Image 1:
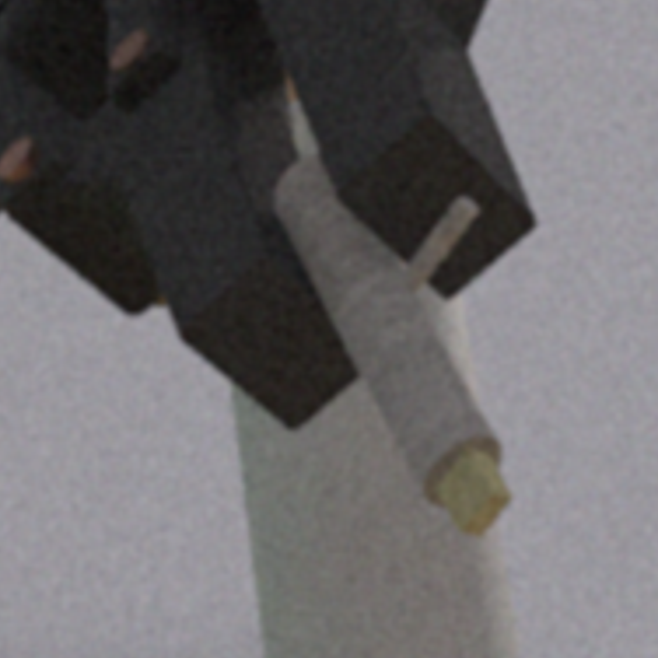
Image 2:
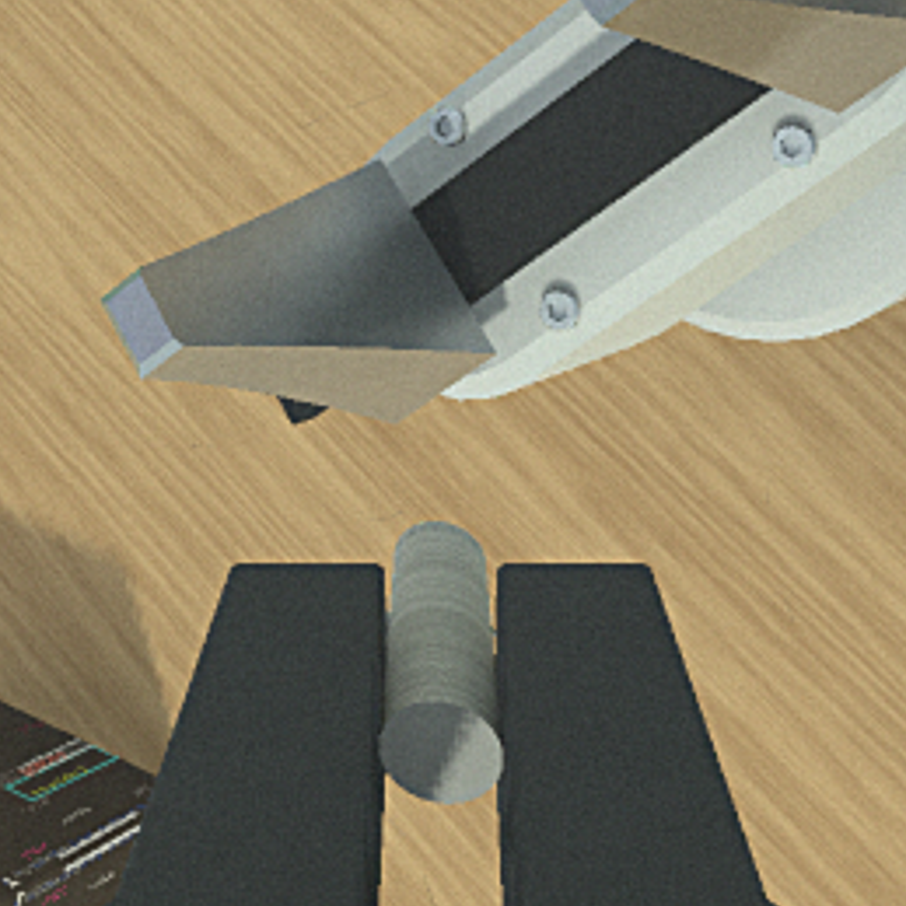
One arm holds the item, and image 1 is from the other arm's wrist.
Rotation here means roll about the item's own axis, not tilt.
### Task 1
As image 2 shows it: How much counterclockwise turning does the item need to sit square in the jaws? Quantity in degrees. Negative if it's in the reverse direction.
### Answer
+16.3
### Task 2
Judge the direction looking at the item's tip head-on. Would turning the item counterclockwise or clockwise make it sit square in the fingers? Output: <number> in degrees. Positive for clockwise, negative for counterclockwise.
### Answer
+16.3
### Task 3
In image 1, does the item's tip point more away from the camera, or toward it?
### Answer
toward
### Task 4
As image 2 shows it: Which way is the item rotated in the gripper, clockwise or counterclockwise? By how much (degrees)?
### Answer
clockwise, 16.3°
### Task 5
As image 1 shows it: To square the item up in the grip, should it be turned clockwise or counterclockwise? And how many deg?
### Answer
clockwise, 16.3°
